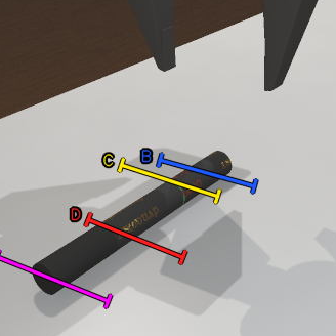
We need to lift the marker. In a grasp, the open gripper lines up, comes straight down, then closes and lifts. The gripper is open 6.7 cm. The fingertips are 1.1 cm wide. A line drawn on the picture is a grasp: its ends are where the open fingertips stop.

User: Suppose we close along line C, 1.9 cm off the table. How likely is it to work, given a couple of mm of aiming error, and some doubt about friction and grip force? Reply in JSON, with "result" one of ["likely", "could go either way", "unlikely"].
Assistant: {"result": "unlikely"}
